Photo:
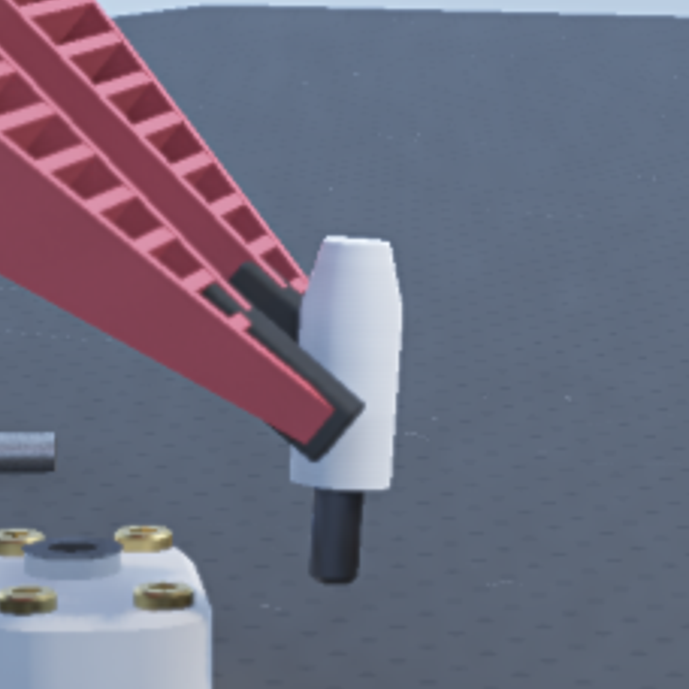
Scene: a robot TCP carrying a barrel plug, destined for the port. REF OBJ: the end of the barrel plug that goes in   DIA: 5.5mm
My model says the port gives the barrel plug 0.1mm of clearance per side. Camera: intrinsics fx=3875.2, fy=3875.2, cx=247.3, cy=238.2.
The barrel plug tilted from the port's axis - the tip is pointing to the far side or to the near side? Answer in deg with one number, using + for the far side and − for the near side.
-3

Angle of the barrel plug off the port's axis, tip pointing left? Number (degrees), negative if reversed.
5

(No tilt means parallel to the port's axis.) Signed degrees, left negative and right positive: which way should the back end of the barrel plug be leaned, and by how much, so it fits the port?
-5°

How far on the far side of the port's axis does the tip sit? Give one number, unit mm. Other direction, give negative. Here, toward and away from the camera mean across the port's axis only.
-21.7

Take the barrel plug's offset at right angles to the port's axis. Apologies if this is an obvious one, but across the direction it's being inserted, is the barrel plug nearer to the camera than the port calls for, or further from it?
nearer
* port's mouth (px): (72, 547)
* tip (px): (332, 582)
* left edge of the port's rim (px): (47, 547)
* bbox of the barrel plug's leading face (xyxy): [314, 578, 350, 585]
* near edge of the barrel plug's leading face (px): (333, 585)
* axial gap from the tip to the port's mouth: 0.3 mm
